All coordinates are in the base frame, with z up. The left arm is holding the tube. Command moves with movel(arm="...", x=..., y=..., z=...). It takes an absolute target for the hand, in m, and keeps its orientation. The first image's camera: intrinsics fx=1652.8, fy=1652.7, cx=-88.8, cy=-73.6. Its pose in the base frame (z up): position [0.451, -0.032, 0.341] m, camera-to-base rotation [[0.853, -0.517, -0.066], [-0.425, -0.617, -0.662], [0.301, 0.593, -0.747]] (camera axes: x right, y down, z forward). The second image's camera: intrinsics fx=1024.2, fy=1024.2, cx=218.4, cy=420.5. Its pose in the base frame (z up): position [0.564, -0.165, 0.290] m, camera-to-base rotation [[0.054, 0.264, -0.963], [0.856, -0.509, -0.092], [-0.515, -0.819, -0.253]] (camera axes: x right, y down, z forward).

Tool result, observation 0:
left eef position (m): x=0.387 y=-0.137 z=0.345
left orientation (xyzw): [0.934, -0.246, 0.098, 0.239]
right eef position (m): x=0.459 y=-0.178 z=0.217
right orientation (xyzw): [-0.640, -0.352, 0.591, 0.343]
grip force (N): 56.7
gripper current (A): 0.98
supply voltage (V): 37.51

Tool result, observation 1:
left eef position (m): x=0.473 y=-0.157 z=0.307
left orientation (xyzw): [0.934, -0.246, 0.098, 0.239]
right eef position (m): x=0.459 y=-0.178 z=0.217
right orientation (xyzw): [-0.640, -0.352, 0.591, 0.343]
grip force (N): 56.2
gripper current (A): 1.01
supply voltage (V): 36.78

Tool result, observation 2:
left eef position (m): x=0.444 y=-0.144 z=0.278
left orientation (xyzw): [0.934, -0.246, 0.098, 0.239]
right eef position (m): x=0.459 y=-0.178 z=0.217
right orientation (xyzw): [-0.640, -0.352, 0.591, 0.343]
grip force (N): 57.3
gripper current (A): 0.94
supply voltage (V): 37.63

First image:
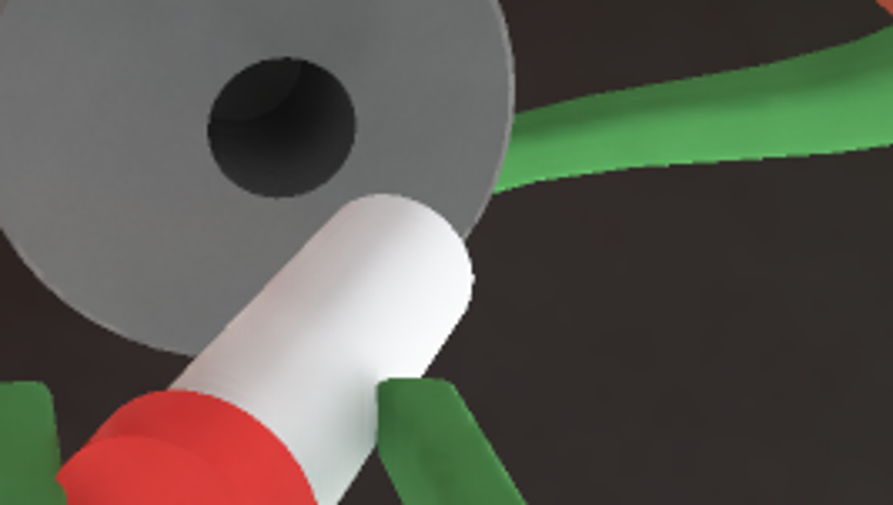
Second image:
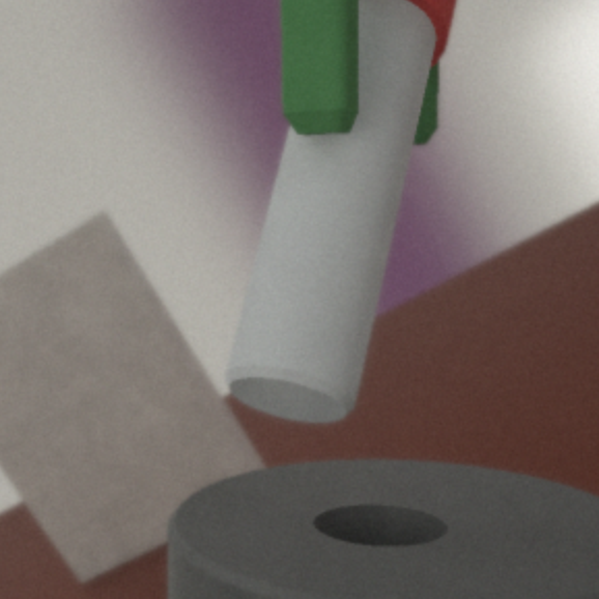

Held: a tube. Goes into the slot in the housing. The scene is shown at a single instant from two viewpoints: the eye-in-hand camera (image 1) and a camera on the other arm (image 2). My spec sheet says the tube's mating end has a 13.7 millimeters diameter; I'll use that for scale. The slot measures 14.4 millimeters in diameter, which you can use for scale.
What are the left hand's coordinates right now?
x=0.444 y=-0.144 z=0.278
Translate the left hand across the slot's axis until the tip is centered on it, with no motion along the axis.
movel(arm="left", x=0.442, y=-0.135, z=0.272)
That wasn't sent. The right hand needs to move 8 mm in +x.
movel(arm="right", x=0.467, y=-0.178, z=0.217)
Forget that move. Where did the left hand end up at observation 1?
x=0.473 y=-0.157 z=0.307
